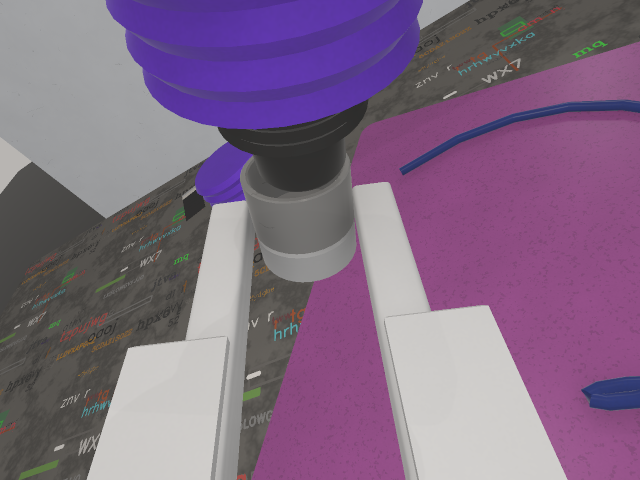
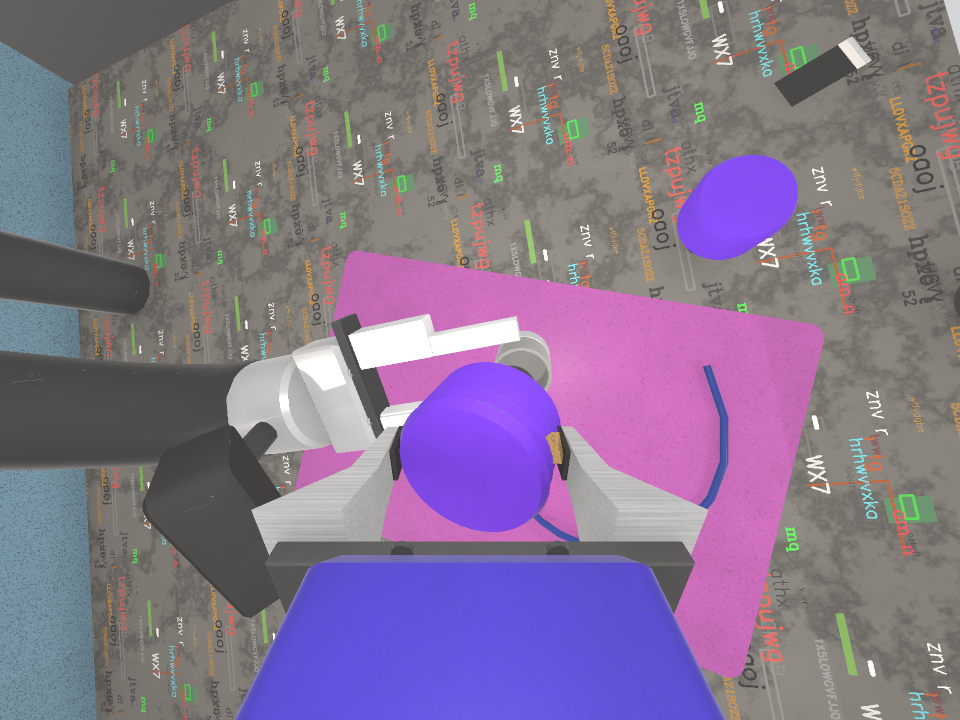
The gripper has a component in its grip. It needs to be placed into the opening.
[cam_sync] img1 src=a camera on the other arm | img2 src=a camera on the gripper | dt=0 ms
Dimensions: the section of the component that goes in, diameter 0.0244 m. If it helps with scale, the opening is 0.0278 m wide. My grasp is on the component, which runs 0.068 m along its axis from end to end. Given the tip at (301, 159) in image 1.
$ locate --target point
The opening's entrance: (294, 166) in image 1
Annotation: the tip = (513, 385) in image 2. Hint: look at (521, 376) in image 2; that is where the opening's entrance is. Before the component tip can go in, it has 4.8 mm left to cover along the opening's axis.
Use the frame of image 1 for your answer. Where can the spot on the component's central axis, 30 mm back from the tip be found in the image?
(282, 58)
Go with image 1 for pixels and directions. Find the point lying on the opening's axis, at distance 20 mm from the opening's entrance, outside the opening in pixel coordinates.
(282, 101)
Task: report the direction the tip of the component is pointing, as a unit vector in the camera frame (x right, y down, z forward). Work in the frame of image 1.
[0.11, 0.58, 0.81]
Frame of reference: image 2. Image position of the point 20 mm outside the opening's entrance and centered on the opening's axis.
(519, 393)
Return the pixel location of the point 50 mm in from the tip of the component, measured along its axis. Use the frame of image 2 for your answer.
(482, 443)
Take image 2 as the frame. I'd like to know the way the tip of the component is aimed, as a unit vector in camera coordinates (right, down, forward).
[0.34, -0.38, 0.86]
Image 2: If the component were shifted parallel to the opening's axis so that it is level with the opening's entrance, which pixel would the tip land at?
(514, 381)
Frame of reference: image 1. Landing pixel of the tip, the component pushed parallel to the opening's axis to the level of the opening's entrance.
(303, 174)
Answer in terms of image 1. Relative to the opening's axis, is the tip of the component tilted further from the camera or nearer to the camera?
further
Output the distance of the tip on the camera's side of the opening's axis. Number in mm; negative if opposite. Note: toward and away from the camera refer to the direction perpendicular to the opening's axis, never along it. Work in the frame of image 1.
4.5
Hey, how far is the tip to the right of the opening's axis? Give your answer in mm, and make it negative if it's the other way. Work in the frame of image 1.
2.3
